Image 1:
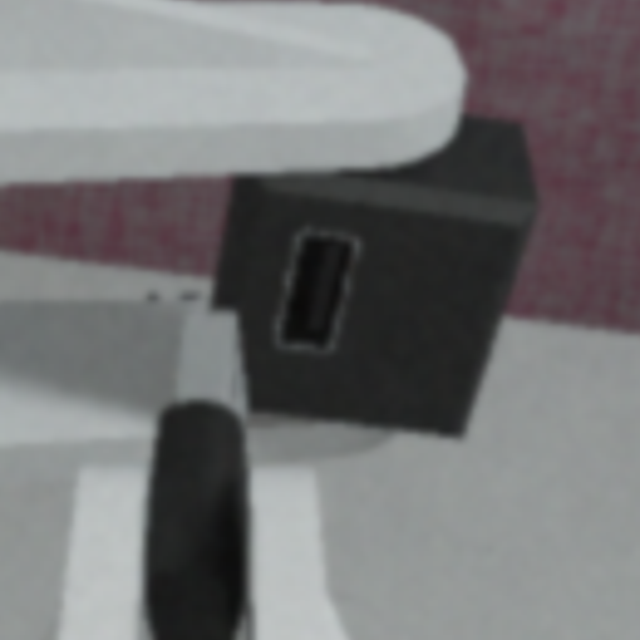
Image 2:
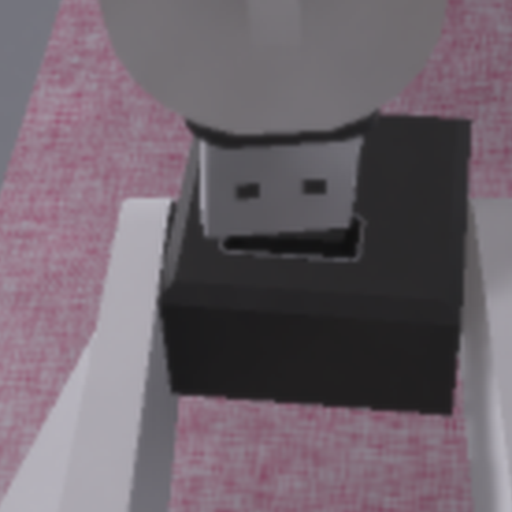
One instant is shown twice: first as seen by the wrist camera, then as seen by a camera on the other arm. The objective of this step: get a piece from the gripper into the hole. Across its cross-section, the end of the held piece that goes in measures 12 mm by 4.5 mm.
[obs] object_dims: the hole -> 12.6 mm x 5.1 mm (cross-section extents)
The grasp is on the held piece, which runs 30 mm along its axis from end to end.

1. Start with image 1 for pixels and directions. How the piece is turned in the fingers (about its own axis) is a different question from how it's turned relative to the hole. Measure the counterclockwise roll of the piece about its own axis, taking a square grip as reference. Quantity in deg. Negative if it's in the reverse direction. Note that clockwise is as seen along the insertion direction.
6
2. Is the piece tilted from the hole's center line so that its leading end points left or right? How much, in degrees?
3 degrees right
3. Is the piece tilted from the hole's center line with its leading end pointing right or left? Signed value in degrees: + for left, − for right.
-3
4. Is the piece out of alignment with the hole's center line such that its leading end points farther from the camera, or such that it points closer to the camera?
closer
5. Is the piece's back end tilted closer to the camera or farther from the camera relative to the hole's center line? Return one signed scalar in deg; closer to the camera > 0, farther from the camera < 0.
-4
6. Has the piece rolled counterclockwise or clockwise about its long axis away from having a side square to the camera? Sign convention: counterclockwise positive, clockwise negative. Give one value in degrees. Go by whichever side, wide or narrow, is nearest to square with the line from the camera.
10
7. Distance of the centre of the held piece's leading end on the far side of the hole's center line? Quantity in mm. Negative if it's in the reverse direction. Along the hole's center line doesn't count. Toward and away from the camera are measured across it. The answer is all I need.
-2
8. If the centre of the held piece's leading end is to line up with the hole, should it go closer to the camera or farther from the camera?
farther
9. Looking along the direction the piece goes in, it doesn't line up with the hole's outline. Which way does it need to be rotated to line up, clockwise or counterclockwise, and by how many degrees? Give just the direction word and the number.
clockwise 14
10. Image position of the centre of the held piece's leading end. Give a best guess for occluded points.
(216,364)
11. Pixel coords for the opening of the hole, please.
(315,292)
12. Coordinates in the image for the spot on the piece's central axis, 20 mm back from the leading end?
(198,529)
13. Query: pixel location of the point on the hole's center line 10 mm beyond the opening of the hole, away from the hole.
(318,357)
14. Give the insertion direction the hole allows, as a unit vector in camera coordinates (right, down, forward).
[0.02, -0.68, 0.73]
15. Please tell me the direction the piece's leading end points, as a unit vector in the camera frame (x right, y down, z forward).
[0.07, -0.74, 0.67]
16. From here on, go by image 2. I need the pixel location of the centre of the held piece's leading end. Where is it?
(274,213)
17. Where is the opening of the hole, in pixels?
(292,234)
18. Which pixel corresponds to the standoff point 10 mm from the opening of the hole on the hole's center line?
(288,158)
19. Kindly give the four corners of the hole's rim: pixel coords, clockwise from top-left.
(229,209), (361,218), (357,259), (221,250)
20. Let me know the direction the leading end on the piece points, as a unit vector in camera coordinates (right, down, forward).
[-0.07, 0.59, 0.81]
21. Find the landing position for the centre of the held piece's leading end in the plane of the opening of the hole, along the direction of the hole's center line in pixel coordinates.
(280,311)
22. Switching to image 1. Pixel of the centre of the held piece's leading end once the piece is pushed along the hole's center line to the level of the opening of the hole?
(218,279)
